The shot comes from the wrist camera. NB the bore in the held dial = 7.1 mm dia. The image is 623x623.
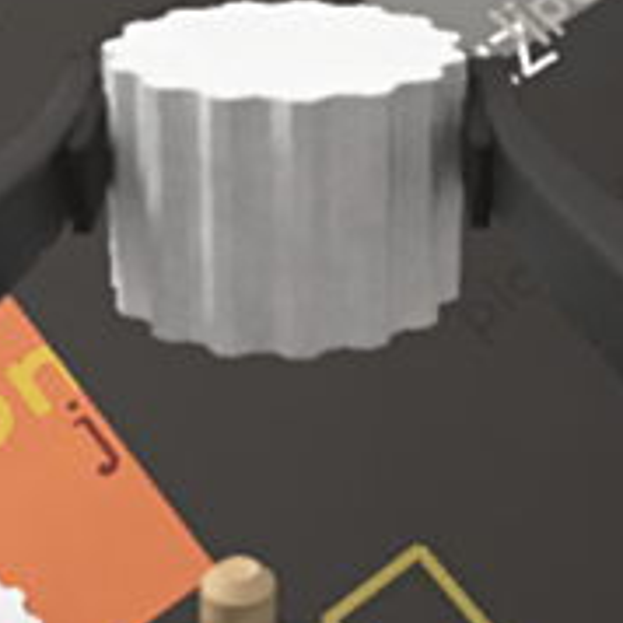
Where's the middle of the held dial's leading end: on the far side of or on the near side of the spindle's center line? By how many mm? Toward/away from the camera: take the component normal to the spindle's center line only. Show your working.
Leading end at [286, 280], spindle at [238, 568]
Gap along the axis ≈ 25.8 mm
Pushed straight on, it lands at [281, 530]
Its miss has a component of 37.5 px to the far side
Scale that way ≈ 6.06 px/mm
Offset = 37.5 / 6.06 = 6.2 mm
Answer: far side, 6.2 mm

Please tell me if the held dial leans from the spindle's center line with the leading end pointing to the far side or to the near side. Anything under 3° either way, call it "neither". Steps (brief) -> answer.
If it were straight, the held dial would be seen about 66° from end-on
It's seen about 66° from end-on
Its tail end leans 66 - 66 = 0°
Answer: neither

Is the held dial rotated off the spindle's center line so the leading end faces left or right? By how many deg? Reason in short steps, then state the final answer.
Leading end at [286, 280]
20 mm back along its center line: [285, 69]
If it were straight, that would be at [291, 69]
The difference has a component of 5.8 px left
At about 11.51 px/mm, that's 5.8 / 11.51 = 0.5 mm
Its tail end leans asin(0.5 / 20) = 1° that way, so its leading end points right
Answer: right, 1°

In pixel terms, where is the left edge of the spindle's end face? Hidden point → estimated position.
[218, 568]

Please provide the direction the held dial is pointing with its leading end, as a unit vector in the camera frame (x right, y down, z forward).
[-0.01, 0.96, 0.29]

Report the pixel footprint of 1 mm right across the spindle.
11.0

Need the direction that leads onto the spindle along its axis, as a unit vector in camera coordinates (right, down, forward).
[-0.04, 0.96, 0.29]

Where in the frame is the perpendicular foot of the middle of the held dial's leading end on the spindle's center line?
[241, 309]
